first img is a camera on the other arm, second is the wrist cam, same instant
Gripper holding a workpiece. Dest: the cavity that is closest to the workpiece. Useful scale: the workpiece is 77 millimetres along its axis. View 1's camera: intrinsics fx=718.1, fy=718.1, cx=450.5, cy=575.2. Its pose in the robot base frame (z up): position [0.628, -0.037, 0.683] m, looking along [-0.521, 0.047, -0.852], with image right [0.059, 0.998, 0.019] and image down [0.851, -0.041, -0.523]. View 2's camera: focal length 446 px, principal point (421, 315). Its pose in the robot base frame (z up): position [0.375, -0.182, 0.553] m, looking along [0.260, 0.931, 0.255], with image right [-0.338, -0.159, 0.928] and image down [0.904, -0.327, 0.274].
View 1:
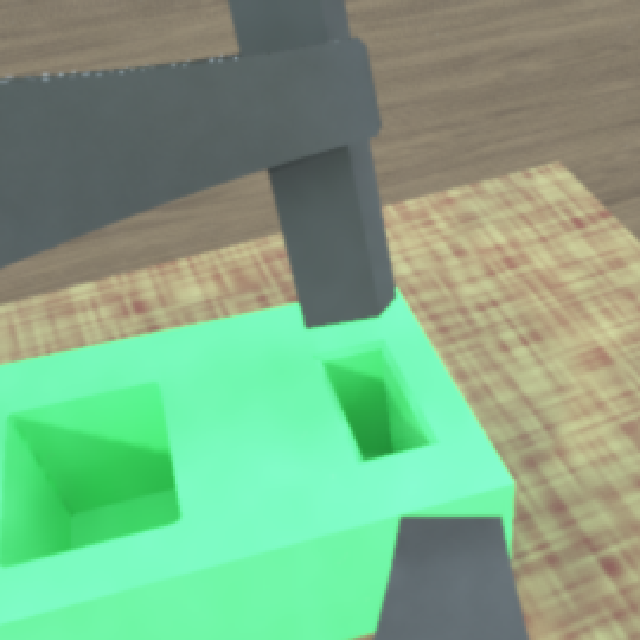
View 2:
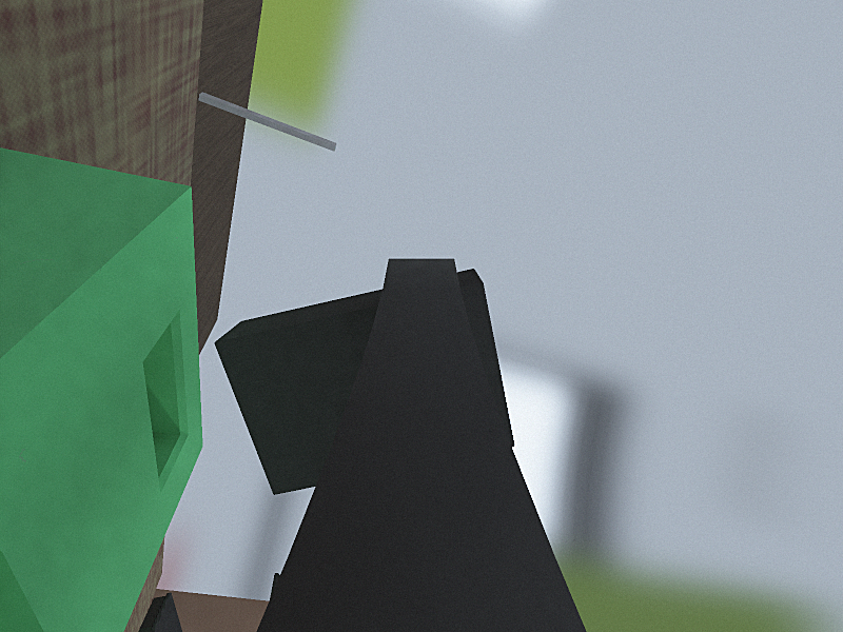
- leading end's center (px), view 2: (256, 407)
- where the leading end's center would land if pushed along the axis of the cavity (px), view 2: (168, 396)
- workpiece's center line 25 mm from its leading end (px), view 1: (336, 215)
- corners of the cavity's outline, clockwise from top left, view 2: (177, 318), (186, 435), (162, 484), (147, 362)
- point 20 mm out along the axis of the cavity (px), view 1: (364, 338)
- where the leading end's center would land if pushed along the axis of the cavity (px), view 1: (367, 388)
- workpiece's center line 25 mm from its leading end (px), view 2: (332, 390)
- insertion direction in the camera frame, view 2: [-0.97, -0.16, -0.18]
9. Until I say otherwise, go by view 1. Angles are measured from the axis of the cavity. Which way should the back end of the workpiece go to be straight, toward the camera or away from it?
Toward the camera, by 26°.
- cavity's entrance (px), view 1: (372, 395)
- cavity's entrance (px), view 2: (169, 405)
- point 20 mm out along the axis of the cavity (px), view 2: (236, 413)
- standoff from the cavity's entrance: 26 mm
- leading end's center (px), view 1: (356, 312)
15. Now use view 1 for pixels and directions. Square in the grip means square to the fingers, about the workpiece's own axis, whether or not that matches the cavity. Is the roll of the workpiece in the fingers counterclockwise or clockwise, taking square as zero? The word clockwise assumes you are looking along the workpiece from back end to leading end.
clockwise
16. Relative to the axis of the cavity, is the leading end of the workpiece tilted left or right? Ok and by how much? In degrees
right, 4°
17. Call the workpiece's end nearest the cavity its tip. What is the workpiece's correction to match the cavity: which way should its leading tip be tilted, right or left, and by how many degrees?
Left, 4 degrees
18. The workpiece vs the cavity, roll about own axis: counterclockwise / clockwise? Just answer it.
clockwise
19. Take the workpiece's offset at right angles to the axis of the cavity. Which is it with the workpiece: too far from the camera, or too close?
Too far from the camera, 4 mm.
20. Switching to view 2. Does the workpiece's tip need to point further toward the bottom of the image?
No
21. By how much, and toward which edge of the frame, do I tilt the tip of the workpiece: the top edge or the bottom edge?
18° toward the top edge
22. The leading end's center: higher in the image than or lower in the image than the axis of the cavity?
higher
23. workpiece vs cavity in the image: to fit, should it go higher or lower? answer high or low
low
